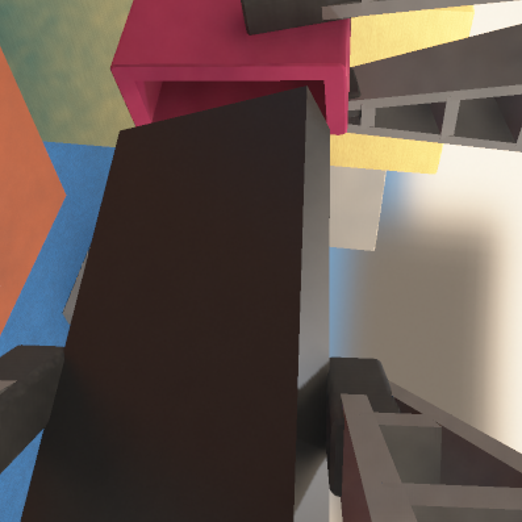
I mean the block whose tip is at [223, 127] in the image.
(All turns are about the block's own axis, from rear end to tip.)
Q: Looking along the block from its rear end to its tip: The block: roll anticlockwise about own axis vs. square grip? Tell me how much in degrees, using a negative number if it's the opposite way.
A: 22

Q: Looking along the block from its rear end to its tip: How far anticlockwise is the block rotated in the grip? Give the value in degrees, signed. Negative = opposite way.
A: 22
